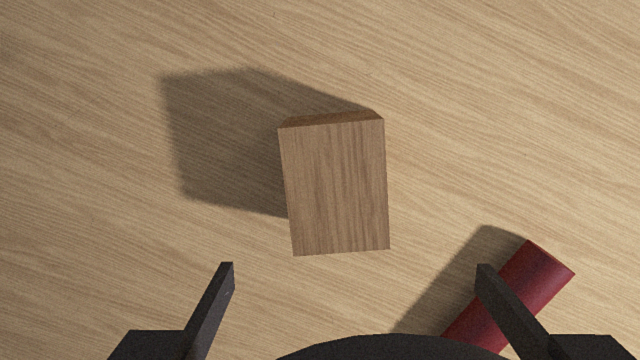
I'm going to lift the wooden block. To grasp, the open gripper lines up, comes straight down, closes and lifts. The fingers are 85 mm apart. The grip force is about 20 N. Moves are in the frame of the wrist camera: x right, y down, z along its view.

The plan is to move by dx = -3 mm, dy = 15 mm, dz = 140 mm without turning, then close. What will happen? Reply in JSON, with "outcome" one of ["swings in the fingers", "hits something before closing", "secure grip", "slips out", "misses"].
{"outcome": "misses"}
